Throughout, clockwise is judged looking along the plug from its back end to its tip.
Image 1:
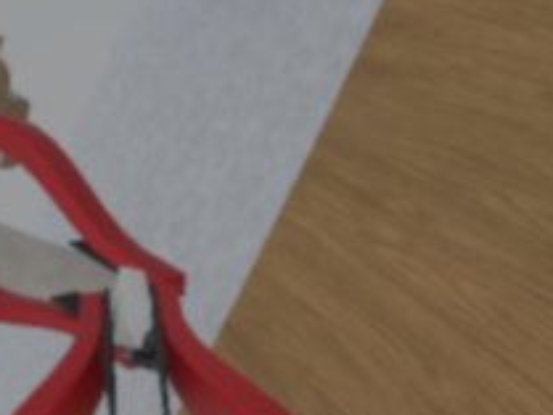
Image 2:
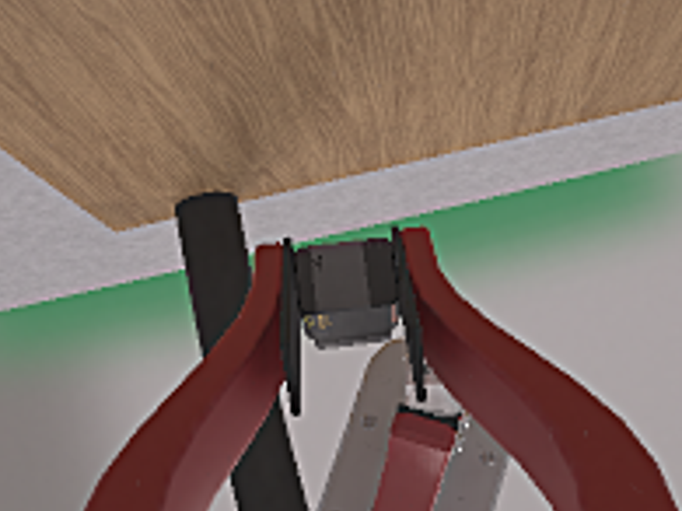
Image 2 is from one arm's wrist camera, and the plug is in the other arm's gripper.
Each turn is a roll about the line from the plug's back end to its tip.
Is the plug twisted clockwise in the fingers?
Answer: Yes
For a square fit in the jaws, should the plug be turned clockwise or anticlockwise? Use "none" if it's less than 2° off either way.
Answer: Anticlockwise
